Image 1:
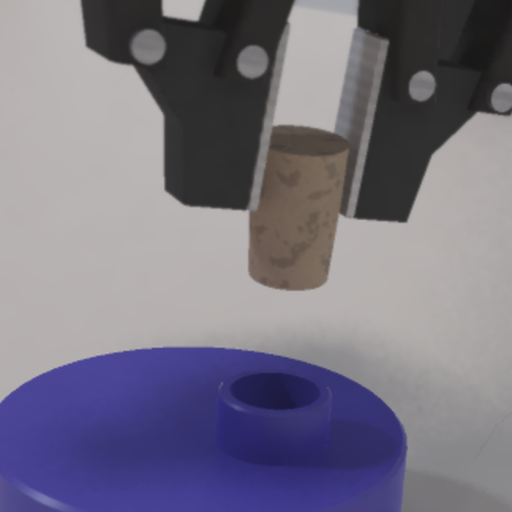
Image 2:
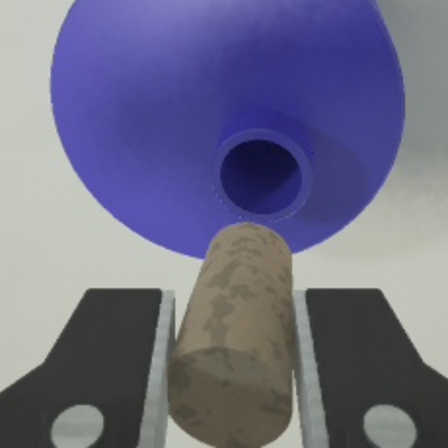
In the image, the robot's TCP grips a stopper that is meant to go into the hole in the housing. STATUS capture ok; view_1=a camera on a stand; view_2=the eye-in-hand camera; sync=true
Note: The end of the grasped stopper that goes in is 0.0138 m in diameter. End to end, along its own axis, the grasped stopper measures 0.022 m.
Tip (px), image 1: (288, 274)
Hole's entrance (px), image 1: (275, 390)
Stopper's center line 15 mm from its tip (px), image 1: (296, 184)
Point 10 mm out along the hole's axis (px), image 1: (279, 333)
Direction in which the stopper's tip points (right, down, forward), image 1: [-0.13, 0.92, 0.38]
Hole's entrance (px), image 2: (260, 177)
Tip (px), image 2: (249, 258)
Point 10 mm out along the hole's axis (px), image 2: (255, 209)
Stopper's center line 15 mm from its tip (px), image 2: (235, 346)
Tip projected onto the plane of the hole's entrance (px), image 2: (261, 184)
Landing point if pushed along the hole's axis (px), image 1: (280, 393)
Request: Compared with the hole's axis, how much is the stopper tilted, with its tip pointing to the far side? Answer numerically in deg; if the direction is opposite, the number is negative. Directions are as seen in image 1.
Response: +4
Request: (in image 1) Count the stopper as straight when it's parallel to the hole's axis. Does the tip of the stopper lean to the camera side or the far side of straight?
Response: It leans to the far side, by 4°.
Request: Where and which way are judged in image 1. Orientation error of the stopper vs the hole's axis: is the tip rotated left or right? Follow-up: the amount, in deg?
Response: 1° left
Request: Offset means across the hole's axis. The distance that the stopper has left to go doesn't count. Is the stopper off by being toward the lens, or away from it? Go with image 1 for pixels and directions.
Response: Toward the lens, 1.0 mm.
